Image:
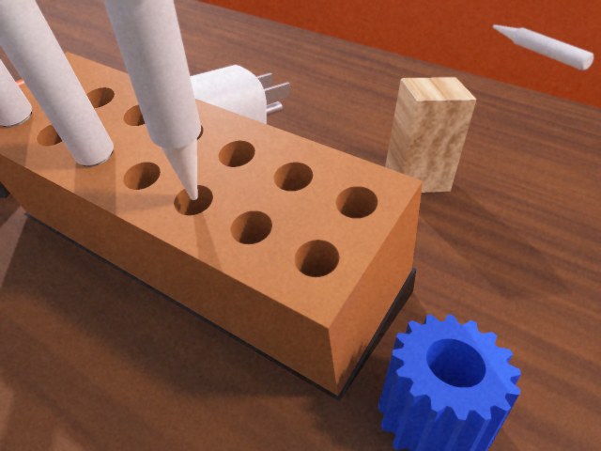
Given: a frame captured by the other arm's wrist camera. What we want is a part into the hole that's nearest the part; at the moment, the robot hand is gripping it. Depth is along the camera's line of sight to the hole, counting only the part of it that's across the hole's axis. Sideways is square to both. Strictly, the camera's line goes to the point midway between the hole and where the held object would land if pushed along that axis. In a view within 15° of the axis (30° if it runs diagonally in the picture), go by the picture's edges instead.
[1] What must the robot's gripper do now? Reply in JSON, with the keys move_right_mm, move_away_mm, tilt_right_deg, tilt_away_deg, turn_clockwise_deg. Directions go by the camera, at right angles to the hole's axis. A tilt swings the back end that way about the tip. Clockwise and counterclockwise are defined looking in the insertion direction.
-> {"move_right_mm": -0.4, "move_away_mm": -0.5, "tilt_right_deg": -5, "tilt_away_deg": 4, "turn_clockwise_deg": 0}
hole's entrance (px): [193, 199]
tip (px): [194, 197]
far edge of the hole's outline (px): [187, 186]
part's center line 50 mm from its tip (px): [142, 14]
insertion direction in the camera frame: [0.11, 0.60, 0.79]
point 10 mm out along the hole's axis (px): [181, 172]
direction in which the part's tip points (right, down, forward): [0.00, 0.58, 0.81]
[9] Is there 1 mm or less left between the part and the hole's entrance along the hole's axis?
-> yes
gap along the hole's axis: 0.2 mm
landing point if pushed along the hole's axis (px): [194, 197]
